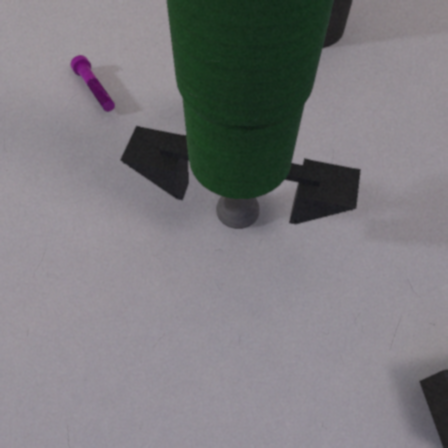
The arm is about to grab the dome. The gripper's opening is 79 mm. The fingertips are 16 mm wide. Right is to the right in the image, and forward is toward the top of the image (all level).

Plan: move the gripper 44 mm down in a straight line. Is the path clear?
No
